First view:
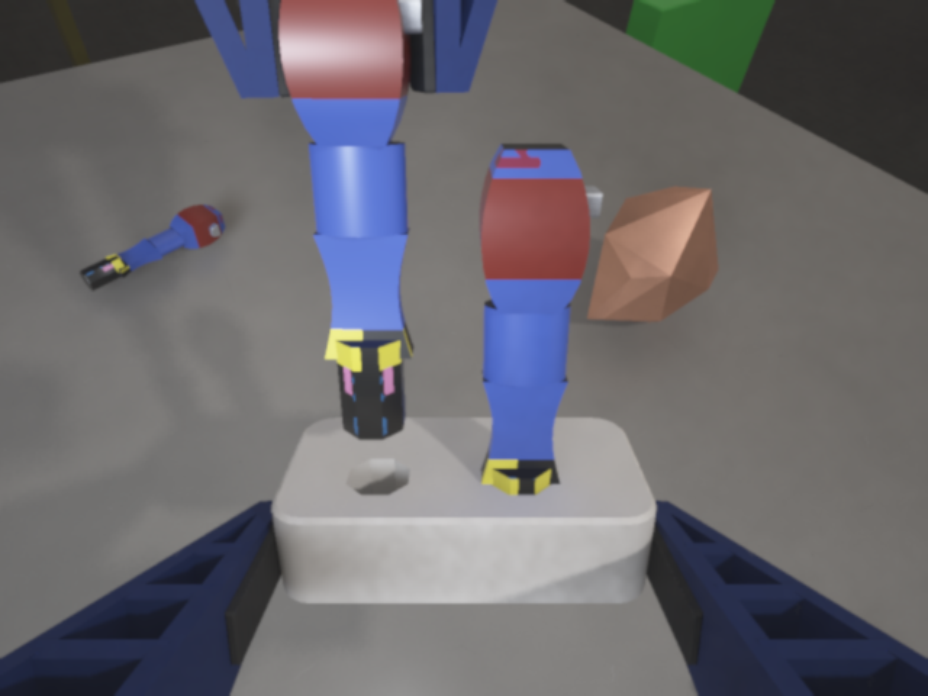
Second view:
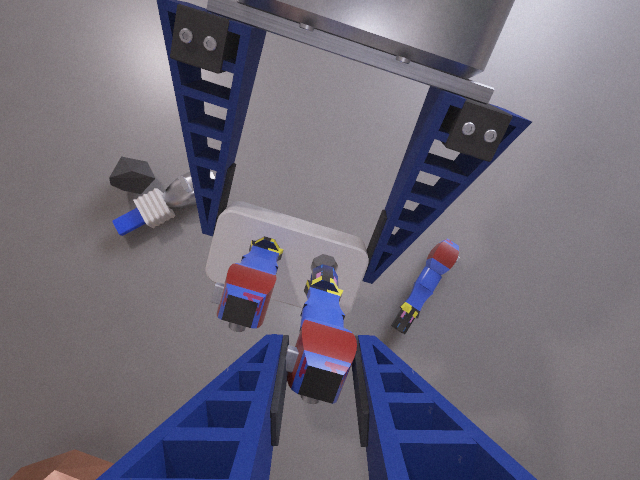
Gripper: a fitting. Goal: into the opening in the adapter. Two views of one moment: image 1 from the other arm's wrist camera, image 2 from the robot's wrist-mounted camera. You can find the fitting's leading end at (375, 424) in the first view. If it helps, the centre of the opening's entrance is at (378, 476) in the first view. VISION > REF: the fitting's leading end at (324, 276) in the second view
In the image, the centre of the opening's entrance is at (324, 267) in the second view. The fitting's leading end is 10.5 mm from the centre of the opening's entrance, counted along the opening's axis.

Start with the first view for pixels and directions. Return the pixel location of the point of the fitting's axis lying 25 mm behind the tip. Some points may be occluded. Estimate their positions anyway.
(365, 282)

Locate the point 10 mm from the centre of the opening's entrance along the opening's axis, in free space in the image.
(375, 427)

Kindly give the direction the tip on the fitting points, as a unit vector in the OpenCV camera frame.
[0.00, 0.91, 0.41]

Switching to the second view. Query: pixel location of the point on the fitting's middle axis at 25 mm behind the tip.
(323, 304)

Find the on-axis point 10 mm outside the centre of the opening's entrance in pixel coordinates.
(323, 276)

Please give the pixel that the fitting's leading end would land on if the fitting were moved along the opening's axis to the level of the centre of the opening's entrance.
(324, 267)

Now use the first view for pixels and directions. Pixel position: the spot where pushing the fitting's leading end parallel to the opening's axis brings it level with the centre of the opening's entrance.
(378, 476)

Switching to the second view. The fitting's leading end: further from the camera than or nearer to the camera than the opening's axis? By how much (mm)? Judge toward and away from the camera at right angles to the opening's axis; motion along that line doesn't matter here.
0 mm
